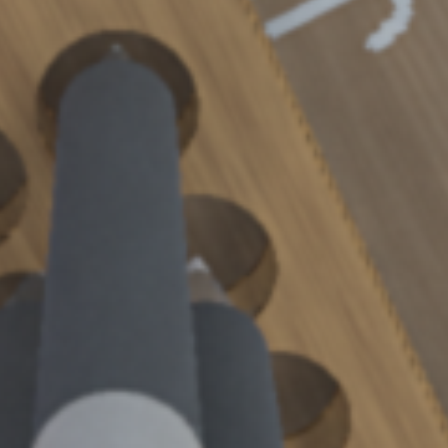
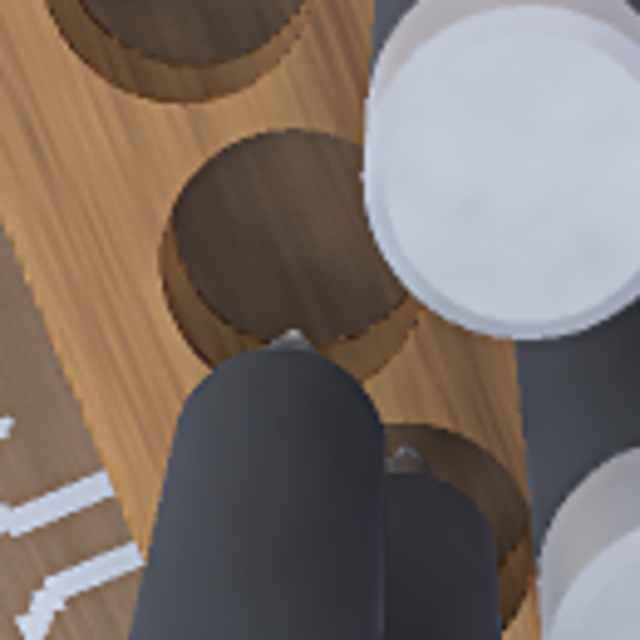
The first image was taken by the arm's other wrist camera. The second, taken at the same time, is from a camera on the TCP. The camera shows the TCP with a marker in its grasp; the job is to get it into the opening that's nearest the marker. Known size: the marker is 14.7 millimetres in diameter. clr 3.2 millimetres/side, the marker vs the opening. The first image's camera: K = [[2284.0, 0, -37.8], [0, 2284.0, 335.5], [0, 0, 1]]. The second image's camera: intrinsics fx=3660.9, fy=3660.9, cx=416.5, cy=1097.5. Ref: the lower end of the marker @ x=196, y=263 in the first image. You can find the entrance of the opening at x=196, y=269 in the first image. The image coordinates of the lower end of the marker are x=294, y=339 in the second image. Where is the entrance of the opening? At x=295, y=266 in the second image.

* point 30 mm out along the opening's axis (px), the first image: x=205, y=358
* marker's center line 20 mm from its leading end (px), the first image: x=201, y=321
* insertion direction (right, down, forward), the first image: [0.06, -0.38, 0.92]
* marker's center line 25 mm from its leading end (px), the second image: x=283, y=427
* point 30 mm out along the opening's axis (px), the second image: x=282, y=363
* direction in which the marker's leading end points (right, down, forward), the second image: [0.00, -0.43, 0.90]
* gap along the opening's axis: 7.7 mm
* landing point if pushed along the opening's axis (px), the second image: x=297, y=315
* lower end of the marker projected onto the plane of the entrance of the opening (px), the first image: x=194, y=242
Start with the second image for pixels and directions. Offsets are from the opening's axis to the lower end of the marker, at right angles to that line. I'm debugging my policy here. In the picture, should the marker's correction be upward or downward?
Upward
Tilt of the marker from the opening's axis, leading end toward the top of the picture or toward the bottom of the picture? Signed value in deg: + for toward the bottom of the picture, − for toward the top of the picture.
0
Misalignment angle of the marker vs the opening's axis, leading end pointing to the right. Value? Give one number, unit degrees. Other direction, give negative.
0
